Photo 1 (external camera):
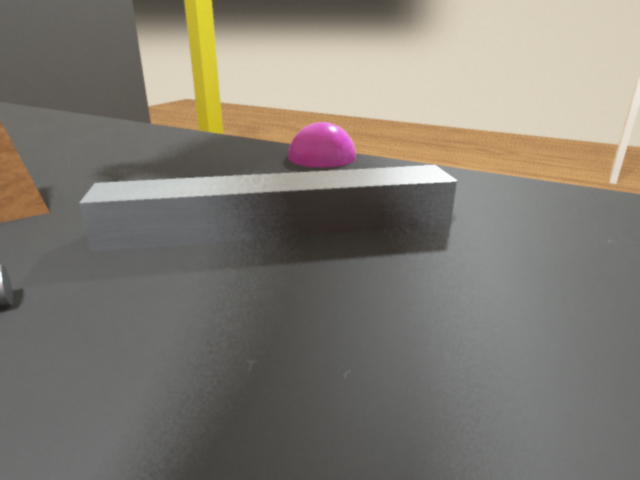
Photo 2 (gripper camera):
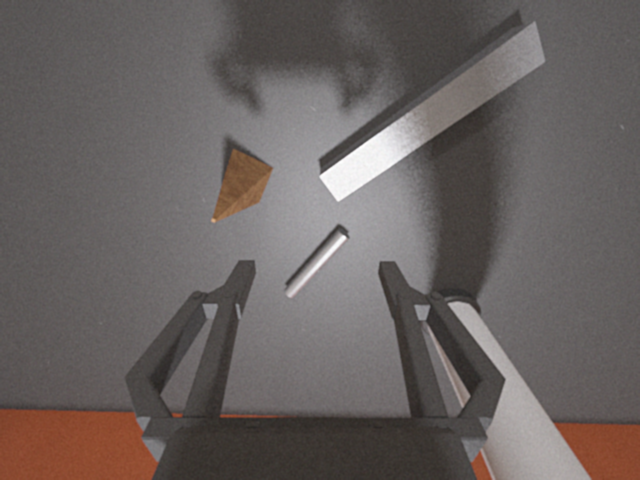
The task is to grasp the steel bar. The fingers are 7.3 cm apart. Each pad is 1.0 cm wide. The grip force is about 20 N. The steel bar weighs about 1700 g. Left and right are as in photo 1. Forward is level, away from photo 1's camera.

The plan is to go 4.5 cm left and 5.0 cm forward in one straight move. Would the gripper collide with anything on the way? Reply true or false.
false
